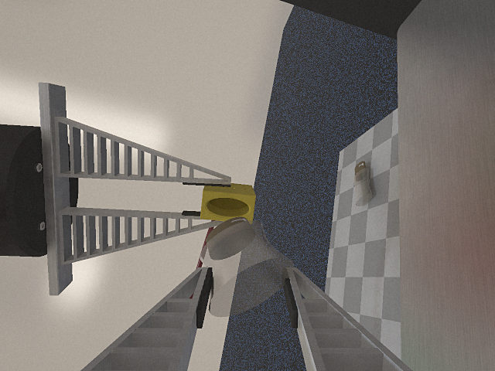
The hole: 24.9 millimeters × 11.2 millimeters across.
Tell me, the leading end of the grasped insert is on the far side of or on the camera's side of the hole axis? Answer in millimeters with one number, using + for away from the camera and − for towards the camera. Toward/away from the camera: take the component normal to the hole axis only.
6
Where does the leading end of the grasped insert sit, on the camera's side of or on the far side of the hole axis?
far side
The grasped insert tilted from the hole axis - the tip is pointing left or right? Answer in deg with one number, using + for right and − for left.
-9
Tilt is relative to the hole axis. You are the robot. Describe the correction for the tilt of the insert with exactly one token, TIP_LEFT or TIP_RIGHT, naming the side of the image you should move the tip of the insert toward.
TIP_RIGHT
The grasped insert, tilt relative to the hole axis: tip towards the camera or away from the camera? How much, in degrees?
towards, 1°
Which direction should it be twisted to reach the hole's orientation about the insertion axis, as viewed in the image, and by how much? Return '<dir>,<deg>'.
clockwise,35
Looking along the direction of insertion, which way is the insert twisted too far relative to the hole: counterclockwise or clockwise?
counterclockwise
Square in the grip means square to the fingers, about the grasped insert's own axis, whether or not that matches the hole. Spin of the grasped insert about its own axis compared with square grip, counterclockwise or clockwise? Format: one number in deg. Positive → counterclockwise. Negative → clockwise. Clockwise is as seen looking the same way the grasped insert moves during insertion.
28
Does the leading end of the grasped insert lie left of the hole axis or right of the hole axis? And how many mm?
left, 1 mm
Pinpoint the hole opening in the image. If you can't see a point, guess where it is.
[227, 207]
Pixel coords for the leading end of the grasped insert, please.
[226, 230]
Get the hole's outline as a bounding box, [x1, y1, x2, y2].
[206, 198, 249, 217]
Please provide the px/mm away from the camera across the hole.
1.7
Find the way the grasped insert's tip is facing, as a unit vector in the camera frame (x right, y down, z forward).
[-0.21, -0.20, 0.96]
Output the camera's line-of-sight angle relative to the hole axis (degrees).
15°
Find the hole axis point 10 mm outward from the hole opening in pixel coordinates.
[227, 212]
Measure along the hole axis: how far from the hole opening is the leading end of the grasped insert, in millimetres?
Unclear when looking along the axis: about 20 to 40 mm. A side view would help.
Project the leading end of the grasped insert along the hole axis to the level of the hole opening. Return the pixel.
[226, 217]
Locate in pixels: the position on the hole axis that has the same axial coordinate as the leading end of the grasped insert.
[227, 219]
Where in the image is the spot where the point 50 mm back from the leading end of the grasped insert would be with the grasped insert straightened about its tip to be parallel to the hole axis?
[225, 274]
